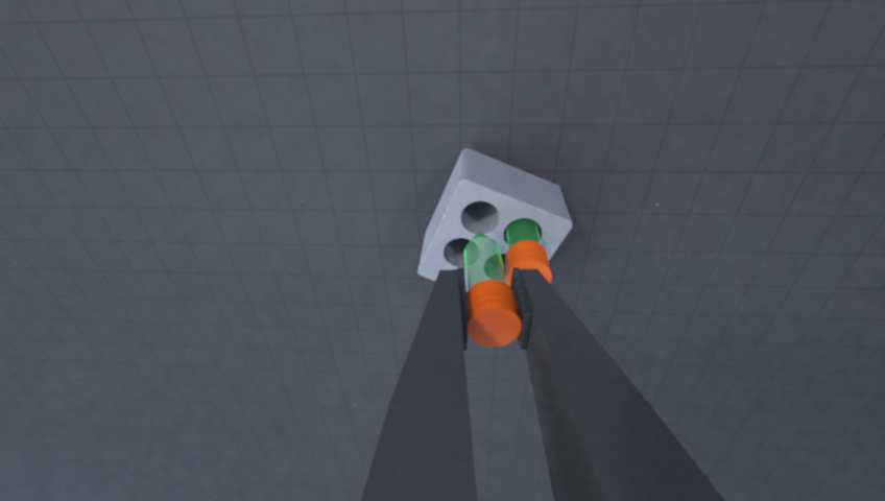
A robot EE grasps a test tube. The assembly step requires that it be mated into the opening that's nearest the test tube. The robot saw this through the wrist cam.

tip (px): x=479, y=235
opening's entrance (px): x=480, y=218
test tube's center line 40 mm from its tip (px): x=491, y=309
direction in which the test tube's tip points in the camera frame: [-0.01, -0.56, 0.83]
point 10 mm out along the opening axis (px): x=480, y=232
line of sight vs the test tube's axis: 32.2 degrees
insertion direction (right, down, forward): [0.08, -0.58, 0.81]
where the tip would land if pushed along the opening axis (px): x=479, y=223
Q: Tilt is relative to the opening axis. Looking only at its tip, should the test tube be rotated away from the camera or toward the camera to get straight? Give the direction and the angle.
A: Toward the camera, 1.5°
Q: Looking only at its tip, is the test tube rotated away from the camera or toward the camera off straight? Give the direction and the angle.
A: Away from the camera, 1.5°
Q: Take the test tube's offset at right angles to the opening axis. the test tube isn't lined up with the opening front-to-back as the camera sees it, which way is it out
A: back, away from the camera
